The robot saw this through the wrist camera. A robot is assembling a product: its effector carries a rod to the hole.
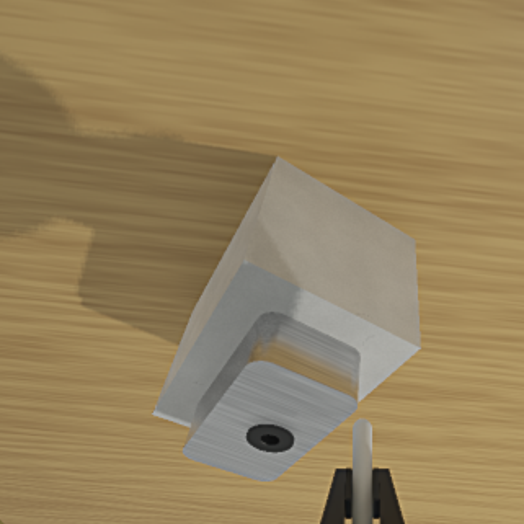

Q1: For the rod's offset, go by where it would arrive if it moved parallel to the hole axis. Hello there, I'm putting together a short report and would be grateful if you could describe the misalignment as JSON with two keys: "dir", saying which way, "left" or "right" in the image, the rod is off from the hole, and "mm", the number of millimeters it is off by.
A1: {"dir": "right", "mm": 32.1}
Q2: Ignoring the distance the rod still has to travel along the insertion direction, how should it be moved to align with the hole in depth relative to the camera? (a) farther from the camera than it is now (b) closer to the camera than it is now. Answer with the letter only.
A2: a
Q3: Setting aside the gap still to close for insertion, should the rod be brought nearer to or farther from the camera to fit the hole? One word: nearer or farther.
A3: farther
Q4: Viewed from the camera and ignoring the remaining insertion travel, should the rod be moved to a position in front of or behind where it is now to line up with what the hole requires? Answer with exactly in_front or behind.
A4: behind
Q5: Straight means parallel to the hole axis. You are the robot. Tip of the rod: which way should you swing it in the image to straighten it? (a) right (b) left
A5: a
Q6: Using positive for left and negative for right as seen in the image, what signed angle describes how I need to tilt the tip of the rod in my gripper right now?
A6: -2°
